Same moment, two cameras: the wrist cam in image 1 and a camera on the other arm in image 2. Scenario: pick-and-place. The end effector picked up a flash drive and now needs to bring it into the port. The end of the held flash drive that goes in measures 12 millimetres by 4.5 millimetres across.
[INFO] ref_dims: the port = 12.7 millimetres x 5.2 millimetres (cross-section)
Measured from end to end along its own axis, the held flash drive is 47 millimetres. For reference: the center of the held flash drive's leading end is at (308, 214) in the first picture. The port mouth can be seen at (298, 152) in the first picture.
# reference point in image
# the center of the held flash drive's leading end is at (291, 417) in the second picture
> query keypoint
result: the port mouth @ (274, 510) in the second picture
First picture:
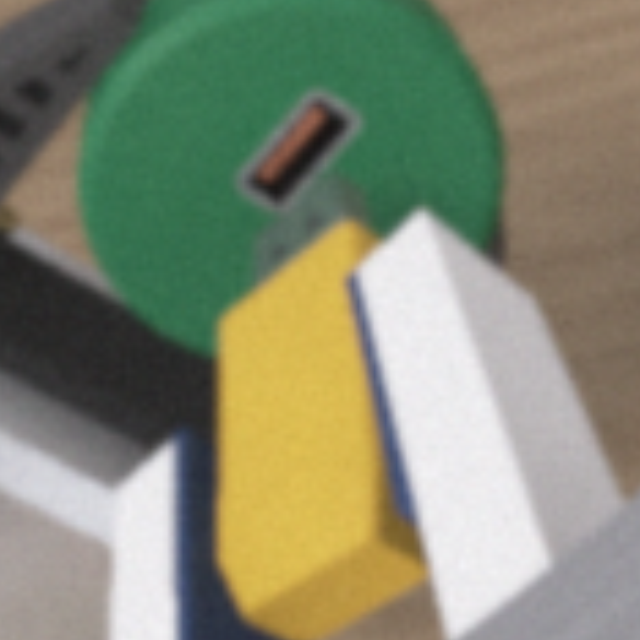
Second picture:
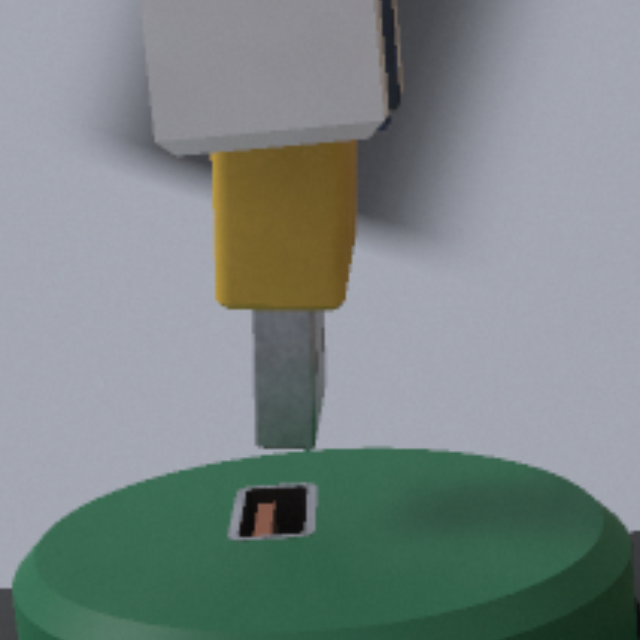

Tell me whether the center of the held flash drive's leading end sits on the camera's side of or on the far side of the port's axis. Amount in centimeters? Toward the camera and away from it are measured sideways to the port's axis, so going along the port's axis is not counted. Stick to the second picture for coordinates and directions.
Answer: 0.23 cm to the camera's side
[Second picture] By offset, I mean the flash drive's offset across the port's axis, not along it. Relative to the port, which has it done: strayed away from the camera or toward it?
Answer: toward
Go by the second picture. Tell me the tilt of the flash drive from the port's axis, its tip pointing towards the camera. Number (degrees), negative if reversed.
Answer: -10.3
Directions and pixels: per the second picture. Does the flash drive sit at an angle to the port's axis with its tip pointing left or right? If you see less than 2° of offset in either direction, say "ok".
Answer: Left
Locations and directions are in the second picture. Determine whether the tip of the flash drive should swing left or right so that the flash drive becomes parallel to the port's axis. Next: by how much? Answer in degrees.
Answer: 4.1° right
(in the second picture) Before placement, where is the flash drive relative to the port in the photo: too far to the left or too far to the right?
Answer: It's too far to the right.
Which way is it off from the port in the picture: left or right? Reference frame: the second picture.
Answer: Right
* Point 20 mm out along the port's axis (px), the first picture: (318, 244)
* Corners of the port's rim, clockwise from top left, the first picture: (316, 95), (354, 121), (279, 207), (242, 182)
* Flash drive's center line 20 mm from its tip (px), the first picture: (319, 352)
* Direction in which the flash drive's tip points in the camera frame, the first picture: [0.04, -0.53, 0.85]
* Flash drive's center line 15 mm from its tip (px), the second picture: (289, 234)
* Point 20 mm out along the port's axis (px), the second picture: (250, 266)
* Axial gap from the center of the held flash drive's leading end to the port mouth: 0.81 cm
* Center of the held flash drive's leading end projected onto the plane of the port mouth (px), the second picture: (301, 517)
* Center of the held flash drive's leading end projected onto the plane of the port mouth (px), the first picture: (301, 178)
